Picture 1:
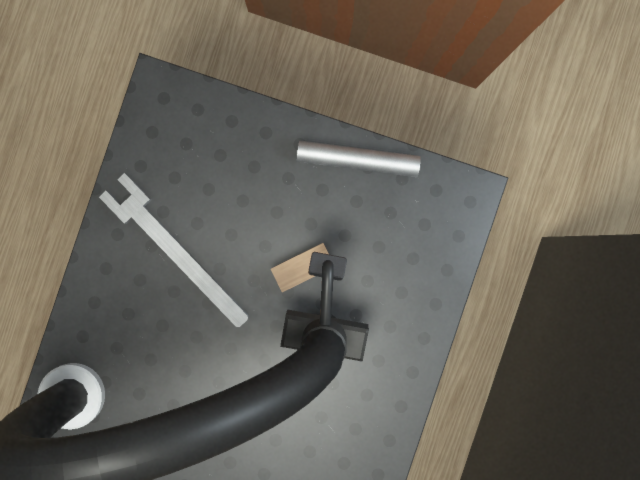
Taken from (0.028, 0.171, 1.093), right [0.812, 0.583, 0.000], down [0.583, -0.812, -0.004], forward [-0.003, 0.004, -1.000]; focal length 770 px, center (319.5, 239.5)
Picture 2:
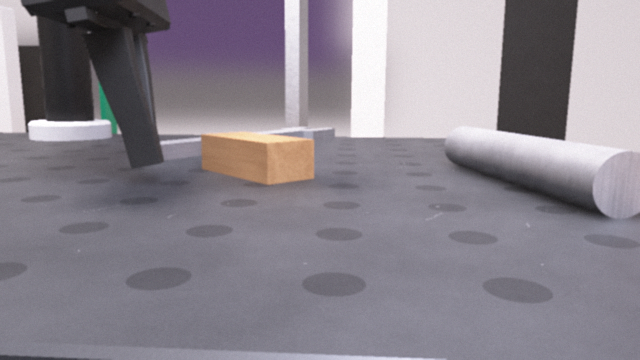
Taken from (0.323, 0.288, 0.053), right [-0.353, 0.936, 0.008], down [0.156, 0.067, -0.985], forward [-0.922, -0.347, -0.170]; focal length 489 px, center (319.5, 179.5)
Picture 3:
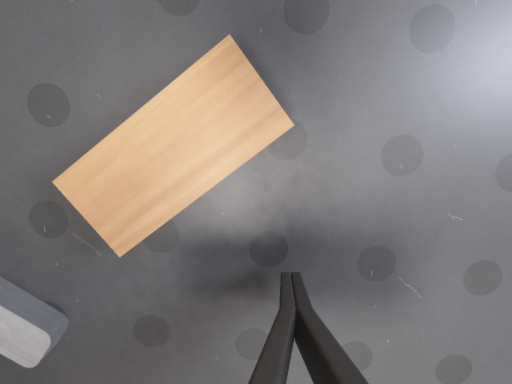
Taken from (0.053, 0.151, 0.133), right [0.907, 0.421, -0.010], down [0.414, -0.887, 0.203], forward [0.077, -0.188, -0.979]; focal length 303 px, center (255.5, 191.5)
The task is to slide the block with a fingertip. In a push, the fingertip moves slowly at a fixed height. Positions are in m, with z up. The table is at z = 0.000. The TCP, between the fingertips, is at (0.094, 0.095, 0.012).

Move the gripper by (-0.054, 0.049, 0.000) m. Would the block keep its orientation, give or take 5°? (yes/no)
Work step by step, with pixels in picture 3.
The push goes from (289, 288) to (220, 131).
In picture 3, it goes mostly up.
The center of mass is at (179, 151).
The push's line passes right of the center of mass.
Pushing up, right of the center of mass, turns it counterclockwise.
Answer: no
